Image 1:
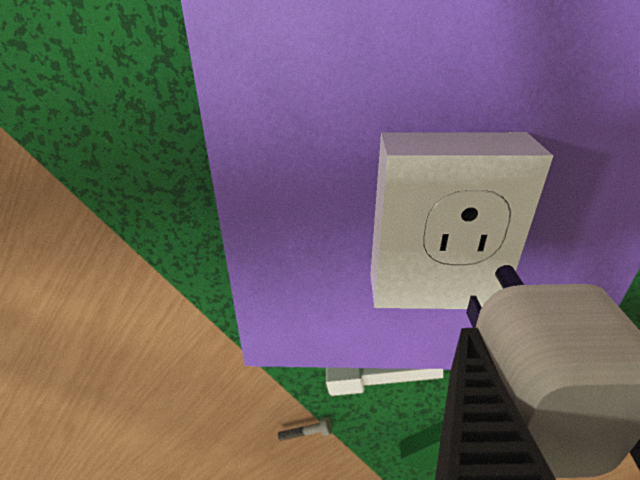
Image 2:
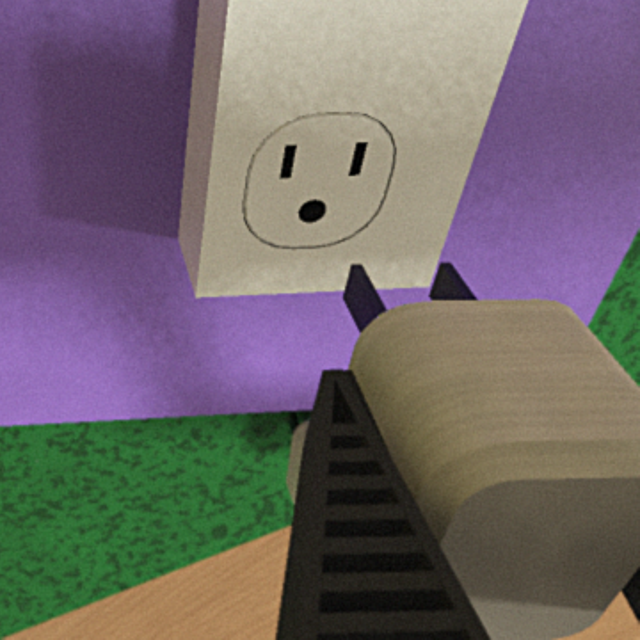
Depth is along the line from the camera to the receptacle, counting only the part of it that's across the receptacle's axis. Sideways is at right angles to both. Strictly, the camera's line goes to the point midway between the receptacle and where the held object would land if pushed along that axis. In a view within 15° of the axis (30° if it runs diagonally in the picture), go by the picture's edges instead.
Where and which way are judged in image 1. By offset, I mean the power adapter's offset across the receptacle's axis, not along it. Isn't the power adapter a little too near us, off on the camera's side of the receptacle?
Yes

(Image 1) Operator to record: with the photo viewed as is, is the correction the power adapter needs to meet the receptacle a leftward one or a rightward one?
Leftward

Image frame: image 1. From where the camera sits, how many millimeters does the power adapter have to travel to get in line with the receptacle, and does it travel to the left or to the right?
0.8 mm, to the left

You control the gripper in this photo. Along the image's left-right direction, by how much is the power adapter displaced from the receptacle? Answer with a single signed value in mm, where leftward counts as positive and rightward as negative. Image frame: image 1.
-0.8 mm

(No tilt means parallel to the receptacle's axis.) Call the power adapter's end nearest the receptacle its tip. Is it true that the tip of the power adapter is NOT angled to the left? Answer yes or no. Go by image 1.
no

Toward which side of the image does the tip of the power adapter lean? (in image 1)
Left

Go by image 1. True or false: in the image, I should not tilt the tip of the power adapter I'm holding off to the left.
True
